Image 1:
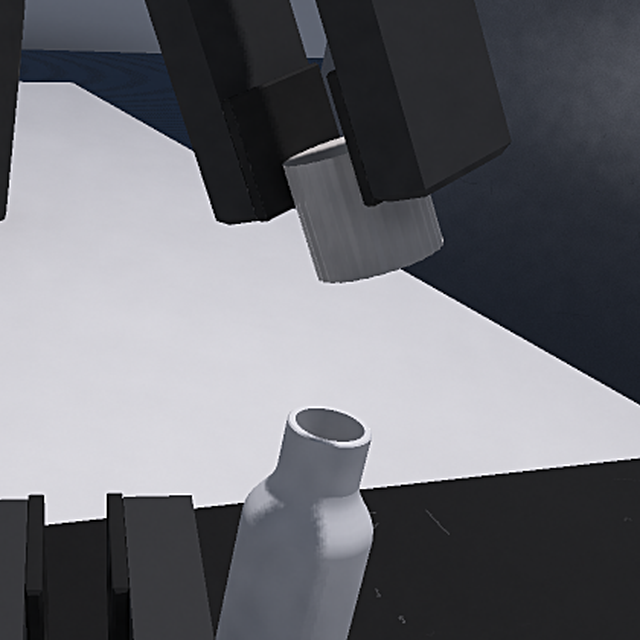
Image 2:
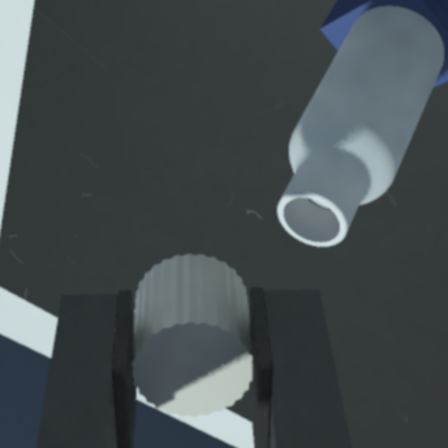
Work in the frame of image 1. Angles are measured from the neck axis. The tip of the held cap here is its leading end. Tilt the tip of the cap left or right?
Left
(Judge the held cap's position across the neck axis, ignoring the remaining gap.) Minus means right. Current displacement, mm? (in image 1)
-2 mm
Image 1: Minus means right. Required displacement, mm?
2 mm
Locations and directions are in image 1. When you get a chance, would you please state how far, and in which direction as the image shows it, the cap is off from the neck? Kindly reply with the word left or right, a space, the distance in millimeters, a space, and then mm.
right 2 mm
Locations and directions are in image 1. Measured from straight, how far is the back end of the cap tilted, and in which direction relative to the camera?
3.2°, away from the camera
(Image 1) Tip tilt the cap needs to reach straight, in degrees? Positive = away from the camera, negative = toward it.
+3.2°
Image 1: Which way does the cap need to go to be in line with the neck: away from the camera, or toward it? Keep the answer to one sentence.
It needs to go away from the camera.
